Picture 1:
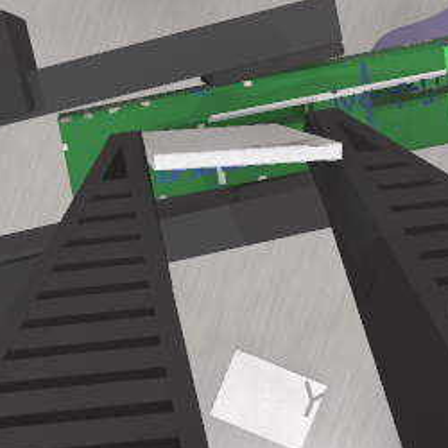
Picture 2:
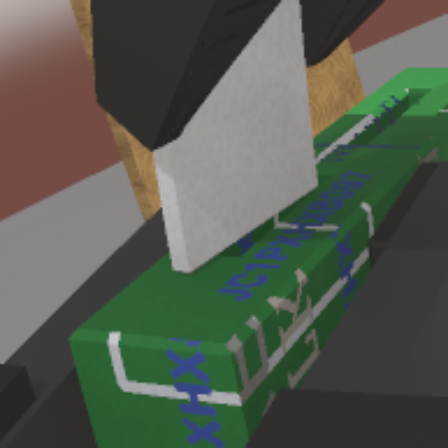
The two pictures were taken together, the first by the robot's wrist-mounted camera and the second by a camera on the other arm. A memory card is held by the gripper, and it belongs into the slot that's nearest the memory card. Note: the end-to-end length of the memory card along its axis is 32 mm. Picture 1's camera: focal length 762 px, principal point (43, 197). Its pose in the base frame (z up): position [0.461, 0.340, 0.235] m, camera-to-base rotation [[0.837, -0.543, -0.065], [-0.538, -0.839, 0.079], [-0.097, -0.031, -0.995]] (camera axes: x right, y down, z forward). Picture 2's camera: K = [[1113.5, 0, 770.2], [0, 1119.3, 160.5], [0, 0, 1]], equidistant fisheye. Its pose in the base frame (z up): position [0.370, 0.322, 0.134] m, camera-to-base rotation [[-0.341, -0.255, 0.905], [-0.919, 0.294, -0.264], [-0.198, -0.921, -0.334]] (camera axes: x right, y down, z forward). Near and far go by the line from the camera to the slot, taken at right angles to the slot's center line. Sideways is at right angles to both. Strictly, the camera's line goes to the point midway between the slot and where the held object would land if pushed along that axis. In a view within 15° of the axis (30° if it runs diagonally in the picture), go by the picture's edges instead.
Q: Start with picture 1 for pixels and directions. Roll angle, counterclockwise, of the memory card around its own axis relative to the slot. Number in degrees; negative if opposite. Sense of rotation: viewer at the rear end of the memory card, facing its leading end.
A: -8
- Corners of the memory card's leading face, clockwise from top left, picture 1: (133, 132), (275, 123), (275, 136), (133, 144)
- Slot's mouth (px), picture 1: (242, 125)
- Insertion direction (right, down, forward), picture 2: [-0.02, 0.95, 0.32]
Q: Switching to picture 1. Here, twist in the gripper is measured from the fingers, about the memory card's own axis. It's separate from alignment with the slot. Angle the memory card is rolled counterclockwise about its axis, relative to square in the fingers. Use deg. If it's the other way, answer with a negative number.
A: -3
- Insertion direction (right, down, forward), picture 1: [0.03, -0.17, 0.98]
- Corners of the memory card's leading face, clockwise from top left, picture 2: (173, 271), (302, 185), (318, 187), (190, 274)
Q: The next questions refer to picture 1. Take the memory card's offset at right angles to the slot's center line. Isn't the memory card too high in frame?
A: No
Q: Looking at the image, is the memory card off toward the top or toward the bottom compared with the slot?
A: It's off toward the bottom of the image.
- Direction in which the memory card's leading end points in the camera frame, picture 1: [0.03, -0.17, 0.98]
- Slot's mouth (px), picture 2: (277, 207)
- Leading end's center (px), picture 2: (250, 226)
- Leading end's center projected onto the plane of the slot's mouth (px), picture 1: (203, 133)
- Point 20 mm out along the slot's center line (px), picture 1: (273, 136)
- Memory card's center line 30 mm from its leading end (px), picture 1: (244, 155)
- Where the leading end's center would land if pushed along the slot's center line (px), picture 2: (251, 231)
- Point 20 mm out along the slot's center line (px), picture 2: (255, 22)
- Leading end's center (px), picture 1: (204, 134)
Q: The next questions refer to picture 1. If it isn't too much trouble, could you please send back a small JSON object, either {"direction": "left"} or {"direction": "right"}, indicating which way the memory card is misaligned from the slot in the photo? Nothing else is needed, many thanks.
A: {"direction": "left"}
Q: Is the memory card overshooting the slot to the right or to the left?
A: left
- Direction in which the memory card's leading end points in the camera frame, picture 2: [-0.02, 0.95, 0.32]
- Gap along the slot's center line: 0.5 mm
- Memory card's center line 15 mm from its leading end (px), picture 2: (231, 82)
